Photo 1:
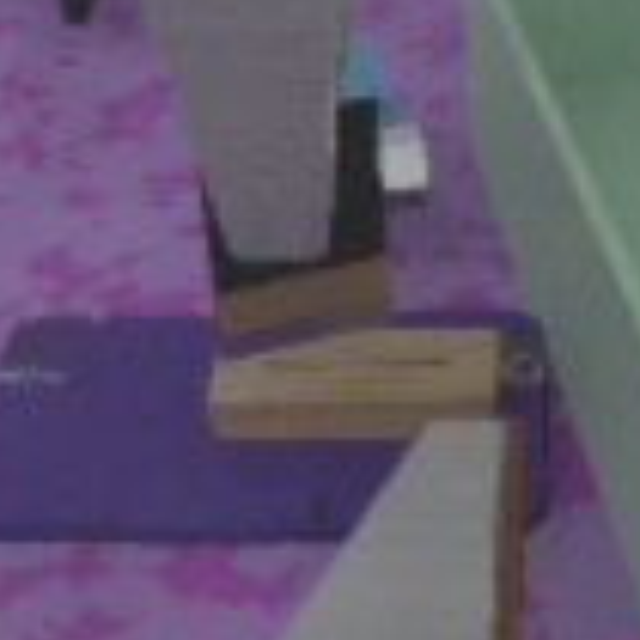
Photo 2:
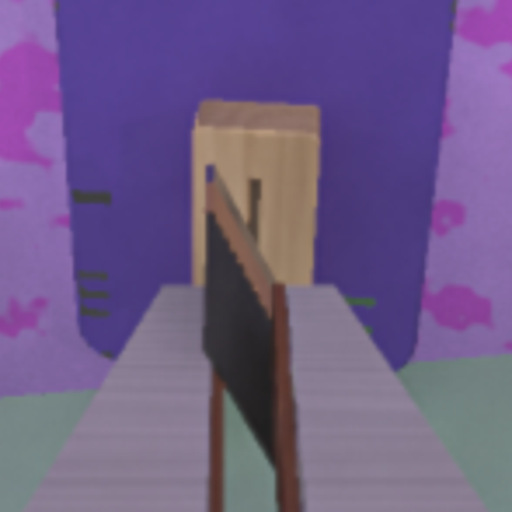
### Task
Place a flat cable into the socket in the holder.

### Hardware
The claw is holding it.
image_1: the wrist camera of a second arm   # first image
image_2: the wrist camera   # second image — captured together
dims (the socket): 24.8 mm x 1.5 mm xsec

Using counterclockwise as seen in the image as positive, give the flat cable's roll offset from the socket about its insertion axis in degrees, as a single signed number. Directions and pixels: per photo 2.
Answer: 25
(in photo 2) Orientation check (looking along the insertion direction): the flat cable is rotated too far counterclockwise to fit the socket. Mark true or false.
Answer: True
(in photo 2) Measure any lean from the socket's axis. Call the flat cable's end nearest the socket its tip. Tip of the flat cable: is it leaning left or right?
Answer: Left.
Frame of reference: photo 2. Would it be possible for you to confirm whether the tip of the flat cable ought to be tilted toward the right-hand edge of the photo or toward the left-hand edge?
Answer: It ought to be tilted toward the right-hand edge.
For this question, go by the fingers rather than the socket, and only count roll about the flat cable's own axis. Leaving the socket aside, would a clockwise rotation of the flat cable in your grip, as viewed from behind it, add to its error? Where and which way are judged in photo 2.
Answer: No
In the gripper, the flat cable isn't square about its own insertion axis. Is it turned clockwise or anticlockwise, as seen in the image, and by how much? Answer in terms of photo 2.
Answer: anticlockwise, 25°
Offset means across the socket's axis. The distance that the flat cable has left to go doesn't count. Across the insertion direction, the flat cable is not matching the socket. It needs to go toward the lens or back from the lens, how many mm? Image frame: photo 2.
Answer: Back from the lens, 6 mm.
